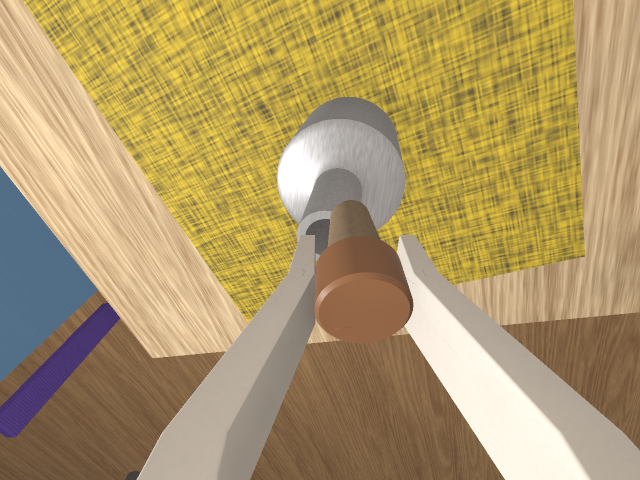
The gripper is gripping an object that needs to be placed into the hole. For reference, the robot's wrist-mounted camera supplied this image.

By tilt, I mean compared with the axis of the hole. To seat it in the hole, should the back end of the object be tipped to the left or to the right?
left
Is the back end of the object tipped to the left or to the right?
right
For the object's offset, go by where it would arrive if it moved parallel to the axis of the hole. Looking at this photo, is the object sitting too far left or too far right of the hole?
It's sitting too far right.
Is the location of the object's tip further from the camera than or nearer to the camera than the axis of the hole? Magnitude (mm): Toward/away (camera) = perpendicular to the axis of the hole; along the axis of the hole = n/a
nearer, 14.2 mm
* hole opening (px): [327, 238]
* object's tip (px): [349, 217]
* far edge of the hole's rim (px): [324, 256]
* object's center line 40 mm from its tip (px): [362, 304]
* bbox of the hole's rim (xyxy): [305, 218, 349, 256]
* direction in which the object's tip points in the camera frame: [0.00, -0.56, 0.83]
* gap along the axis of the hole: 6.8 mm
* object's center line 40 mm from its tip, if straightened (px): [338, 299]
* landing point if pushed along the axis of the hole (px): [351, 208]
